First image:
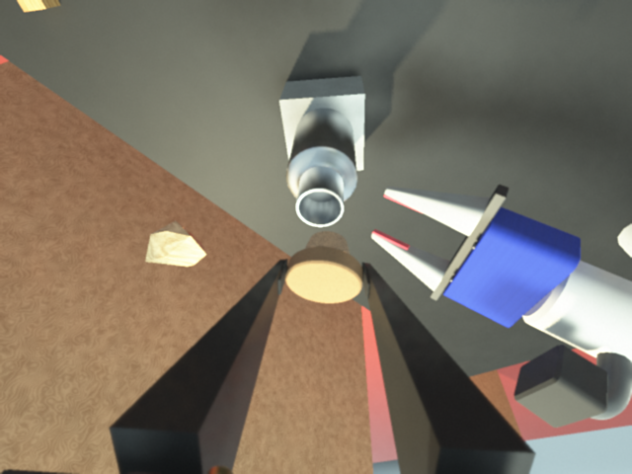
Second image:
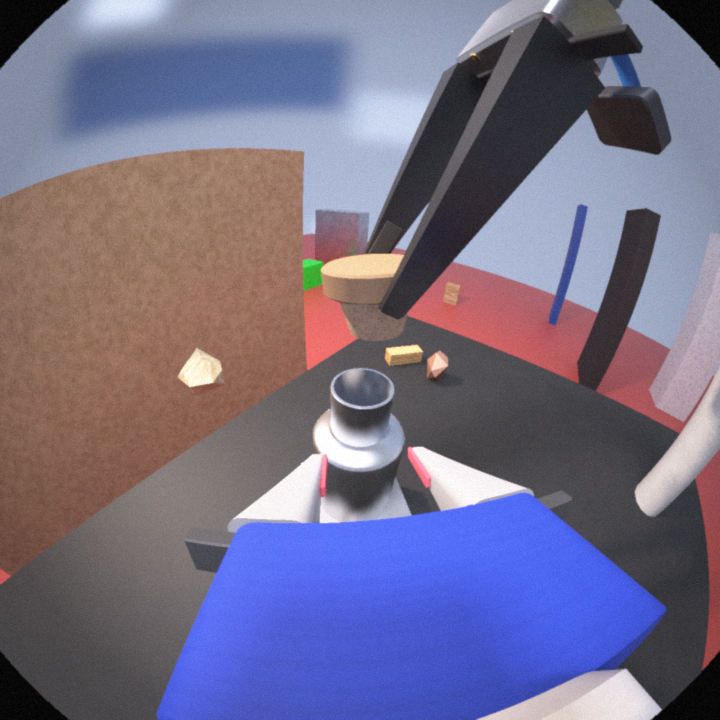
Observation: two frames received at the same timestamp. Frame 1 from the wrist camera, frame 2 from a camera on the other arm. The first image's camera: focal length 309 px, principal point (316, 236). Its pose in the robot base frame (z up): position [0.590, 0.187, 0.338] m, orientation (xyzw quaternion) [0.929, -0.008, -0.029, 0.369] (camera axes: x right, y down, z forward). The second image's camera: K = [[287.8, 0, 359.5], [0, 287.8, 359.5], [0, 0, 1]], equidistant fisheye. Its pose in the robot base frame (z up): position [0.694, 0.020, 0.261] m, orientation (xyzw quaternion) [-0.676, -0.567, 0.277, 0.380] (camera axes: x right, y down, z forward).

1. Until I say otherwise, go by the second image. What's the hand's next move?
Swing the grasped item's back end 7° right and 2° towards the camera, pivoting on its leading end. Move the grasped item 0.43 cm left and 0.58 cm away from the camera. Then slide it straight in.
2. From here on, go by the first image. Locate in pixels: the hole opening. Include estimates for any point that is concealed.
(319, 208)
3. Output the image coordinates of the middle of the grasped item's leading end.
(328, 243)
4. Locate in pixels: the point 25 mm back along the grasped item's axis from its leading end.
(324, 277)
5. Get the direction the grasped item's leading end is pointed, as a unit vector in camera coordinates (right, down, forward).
[0.12, -0.76, 0.64]
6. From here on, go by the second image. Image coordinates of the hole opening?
(362, 386)
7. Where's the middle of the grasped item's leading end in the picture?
(376, 328)
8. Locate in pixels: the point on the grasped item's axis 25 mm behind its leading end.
(374, 273)
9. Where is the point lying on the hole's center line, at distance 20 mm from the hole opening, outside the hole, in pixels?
(365, 354)
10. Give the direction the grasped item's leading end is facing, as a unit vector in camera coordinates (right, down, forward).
[0.06, 0.86, 0.51]
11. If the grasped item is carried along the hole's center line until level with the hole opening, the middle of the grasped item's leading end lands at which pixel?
(370, 394)
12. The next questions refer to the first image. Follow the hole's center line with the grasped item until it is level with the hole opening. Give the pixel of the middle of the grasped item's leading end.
(329, 206)
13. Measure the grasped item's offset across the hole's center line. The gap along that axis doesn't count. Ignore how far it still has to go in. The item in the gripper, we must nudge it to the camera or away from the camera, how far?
Away from the camera, 2.9 mm.
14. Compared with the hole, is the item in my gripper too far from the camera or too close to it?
It's too close to the camera.
